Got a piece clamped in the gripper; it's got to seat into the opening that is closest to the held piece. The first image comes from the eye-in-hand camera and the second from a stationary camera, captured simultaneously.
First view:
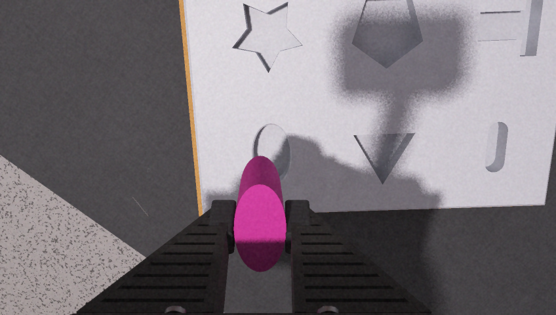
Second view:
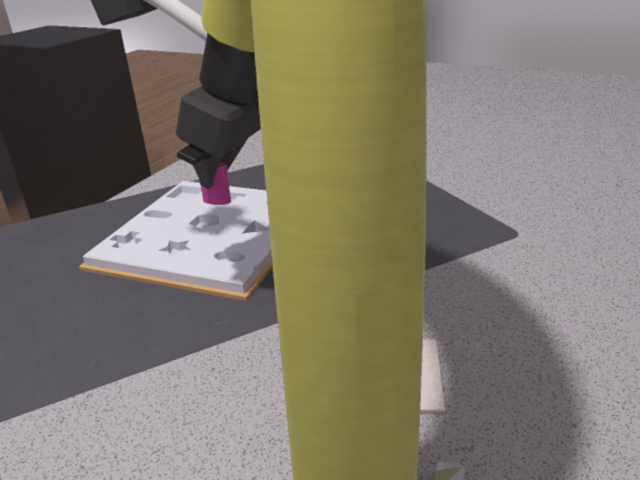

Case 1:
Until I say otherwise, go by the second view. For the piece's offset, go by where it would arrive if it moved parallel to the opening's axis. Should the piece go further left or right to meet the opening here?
right

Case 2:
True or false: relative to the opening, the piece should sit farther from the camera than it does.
True

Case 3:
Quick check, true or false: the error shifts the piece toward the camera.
True

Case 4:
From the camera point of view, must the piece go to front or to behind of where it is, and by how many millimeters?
To behind, 2 mm

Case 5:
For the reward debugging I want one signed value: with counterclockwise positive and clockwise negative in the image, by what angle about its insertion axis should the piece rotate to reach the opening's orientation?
2°

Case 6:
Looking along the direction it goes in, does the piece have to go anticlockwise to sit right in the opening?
Yes

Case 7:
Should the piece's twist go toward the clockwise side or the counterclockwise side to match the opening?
counterclockwise

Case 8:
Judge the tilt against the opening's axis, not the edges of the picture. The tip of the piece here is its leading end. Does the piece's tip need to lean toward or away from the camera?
It needs to lean away from the camera.

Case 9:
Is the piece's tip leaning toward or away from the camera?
It's leaning toward the camera.

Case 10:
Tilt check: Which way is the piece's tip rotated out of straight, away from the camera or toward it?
The tip is rotated 3° toward the camera.
